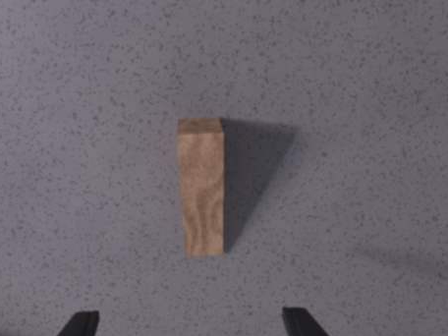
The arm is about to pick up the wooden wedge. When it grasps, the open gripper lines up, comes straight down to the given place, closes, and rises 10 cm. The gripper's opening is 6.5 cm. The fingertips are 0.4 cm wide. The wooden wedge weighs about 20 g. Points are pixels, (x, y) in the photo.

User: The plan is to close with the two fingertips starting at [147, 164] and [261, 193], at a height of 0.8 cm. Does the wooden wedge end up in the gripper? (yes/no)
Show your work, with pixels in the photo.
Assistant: Way in: clear.
The fingers overlap it by 1.6 cm from their tips.
Width at the pads: 2.3 cm
Once gripped, the pads press on it about 15° from head-on.
Weight: about 20 g
Center of mass: [200, 176], 0.3 cm horizontally from the middle of where it's gripped
The pads can hold that.
Answer: yes
